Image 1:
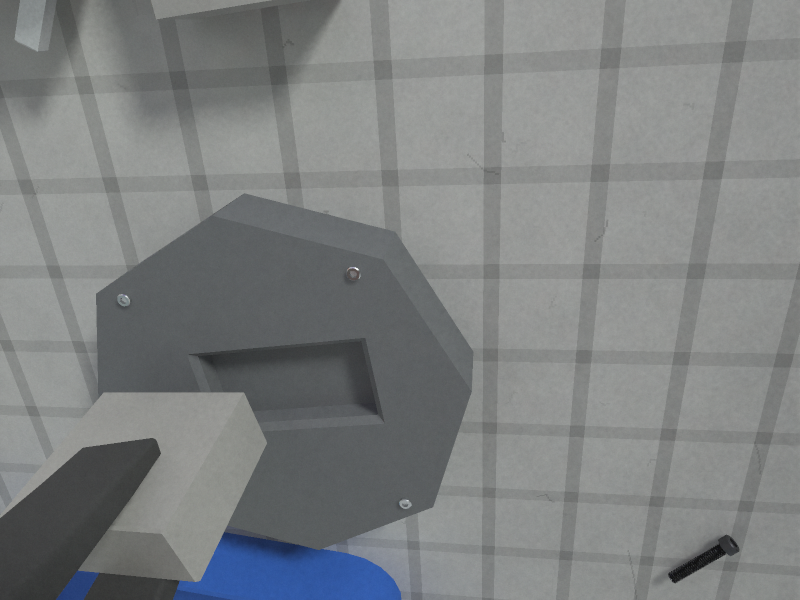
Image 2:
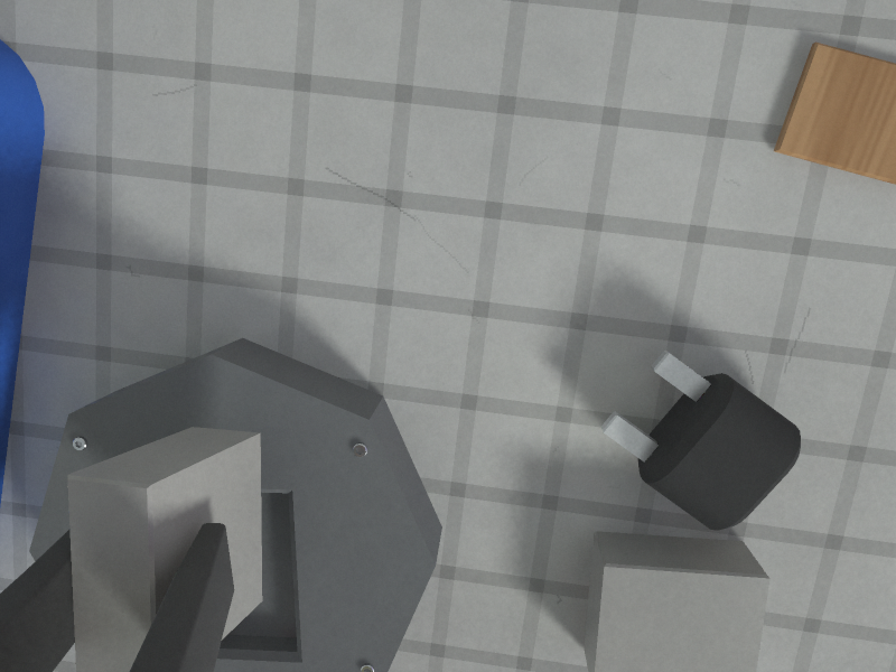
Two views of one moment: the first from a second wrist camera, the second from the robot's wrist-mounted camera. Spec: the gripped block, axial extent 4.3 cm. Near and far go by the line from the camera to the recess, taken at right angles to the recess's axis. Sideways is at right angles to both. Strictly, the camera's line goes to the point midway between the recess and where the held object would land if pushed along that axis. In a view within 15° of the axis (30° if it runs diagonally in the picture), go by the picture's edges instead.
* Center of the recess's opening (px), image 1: (286, 389)
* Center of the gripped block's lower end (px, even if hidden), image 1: (186, 415)
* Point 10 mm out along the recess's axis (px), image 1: (275, 409)
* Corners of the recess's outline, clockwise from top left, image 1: (195, 359), (359, 344), (377, 418), (220, 428)
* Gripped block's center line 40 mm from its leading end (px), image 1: (103, 541)
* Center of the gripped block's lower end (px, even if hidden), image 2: (228, 513)
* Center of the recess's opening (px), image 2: (247, 576)
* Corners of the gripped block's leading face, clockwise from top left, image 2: (196, 428), (259, 434), (261, 597), (199, 587)
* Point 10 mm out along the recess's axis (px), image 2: (234, 597)
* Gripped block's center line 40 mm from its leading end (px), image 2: (119, 583)
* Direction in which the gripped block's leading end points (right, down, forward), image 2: [0.24, -0.10, 0.97]
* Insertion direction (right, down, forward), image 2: [0.08, -0.20, 0.98]
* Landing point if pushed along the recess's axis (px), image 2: (246, 492)
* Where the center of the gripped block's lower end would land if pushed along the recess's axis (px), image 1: (204, 391)
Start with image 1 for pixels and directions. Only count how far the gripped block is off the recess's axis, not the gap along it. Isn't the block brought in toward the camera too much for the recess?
No
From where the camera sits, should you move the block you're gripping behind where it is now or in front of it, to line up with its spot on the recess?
In front
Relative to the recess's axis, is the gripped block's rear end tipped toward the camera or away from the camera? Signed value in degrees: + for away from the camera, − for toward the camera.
+11
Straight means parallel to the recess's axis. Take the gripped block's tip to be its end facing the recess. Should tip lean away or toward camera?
away
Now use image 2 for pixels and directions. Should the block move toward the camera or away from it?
away
